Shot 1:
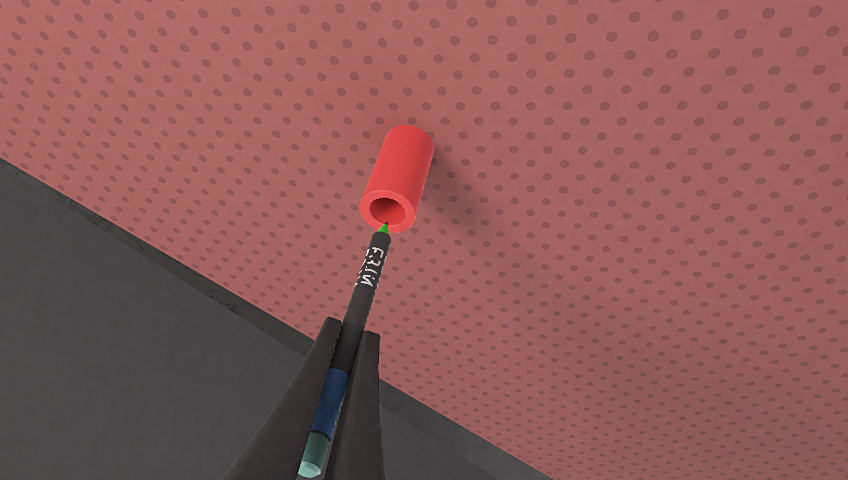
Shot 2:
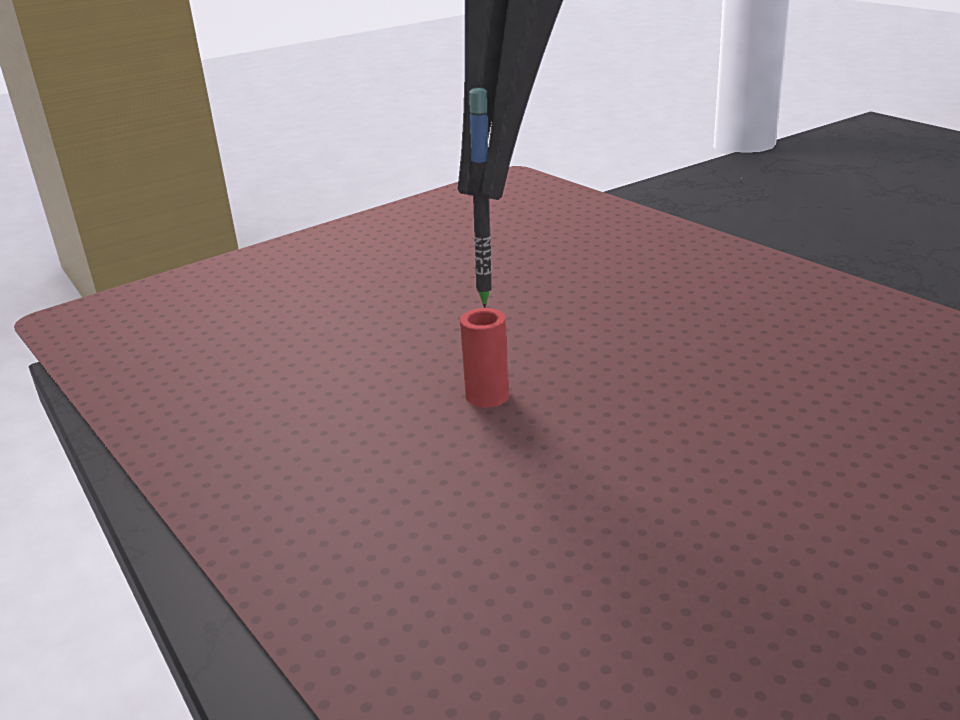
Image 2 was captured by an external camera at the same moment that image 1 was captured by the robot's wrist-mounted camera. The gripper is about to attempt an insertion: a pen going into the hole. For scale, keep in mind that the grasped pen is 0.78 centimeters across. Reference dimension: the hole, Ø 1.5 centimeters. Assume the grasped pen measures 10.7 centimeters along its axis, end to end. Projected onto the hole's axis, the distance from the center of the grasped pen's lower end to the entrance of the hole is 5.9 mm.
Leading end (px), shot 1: (386, 222)
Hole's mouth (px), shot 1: (387, 212)
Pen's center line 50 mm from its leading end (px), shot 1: (356, 316)
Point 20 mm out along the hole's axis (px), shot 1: (375, 246)
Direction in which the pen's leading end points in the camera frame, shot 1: [0.16, -0.66, 0.73]
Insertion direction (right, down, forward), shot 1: [0.18, -0.69, 0.70]
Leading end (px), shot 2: (484, 307)
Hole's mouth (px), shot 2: (482, 318)
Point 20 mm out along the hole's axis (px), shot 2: (480, 282)
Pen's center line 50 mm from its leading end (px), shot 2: (481, 211)
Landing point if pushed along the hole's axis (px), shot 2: (485, 318)
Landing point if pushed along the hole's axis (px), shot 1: (390, 212)
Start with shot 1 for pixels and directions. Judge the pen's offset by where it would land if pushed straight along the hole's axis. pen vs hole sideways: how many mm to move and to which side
1.1 mm, left
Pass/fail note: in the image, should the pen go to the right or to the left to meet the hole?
To the left
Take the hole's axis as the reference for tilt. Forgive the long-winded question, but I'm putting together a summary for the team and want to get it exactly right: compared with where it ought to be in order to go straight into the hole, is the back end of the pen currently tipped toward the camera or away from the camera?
Toward
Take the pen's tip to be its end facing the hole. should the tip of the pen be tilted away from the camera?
no
